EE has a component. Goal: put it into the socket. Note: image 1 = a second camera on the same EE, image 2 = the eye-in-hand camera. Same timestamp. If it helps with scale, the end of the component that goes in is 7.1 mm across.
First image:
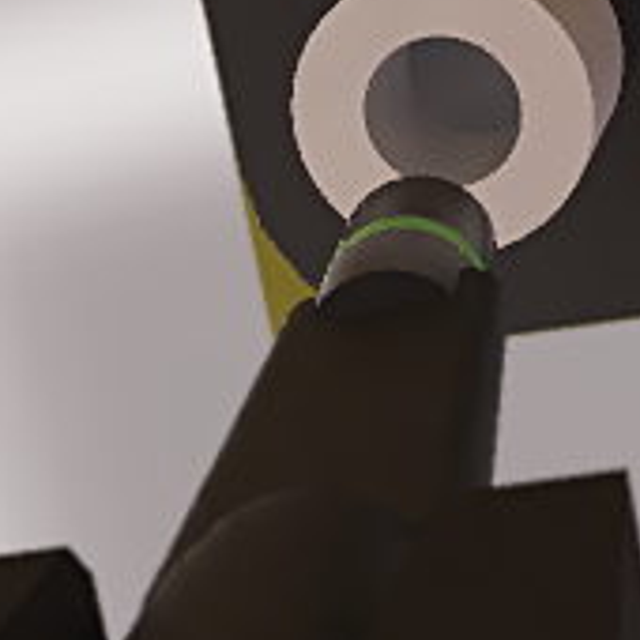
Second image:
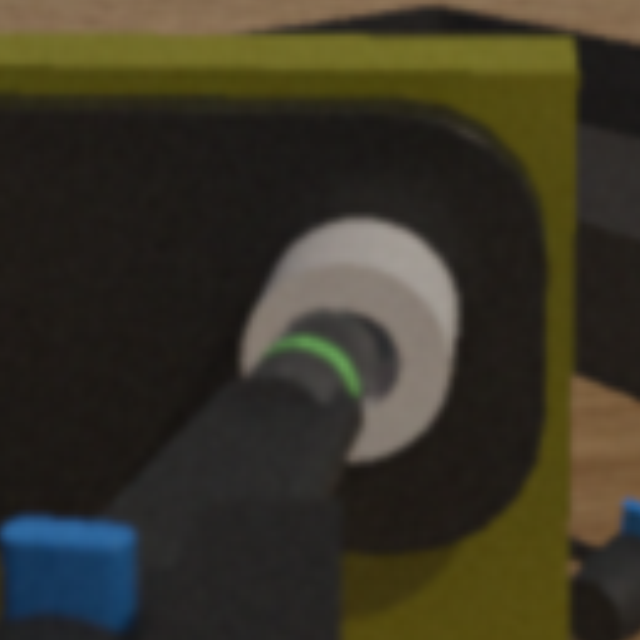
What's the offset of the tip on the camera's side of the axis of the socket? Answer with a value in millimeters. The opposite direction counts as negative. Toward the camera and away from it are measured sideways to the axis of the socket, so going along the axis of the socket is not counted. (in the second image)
3.7
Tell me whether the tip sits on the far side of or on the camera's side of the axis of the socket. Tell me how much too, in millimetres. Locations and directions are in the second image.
Camera's side, 3.7 mm
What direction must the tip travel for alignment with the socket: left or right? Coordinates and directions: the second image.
Right
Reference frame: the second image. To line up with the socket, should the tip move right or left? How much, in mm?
Right, 1.3 mm
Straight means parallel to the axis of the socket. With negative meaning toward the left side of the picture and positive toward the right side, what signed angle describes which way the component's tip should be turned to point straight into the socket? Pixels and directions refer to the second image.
-7.7°
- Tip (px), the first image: (420, 244)
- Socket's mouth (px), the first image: (442, 112)
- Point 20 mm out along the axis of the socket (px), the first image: (328, 262)
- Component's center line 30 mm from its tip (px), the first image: (321, 576)
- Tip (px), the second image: (328, 356)
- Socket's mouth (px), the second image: (346, 363)
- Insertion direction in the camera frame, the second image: [0.00, -0.17, 0.99]
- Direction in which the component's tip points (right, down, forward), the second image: [0.14, -0.14, 0.98]
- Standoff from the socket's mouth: 8.1 mm
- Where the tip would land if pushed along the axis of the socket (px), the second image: (343, 312)
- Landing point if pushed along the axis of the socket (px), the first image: (459, 185)
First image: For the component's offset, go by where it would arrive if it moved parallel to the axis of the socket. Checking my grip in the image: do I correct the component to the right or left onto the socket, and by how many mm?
Left, 0.7 mm
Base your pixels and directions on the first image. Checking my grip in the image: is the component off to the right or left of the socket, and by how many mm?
Right, 0.7 mm
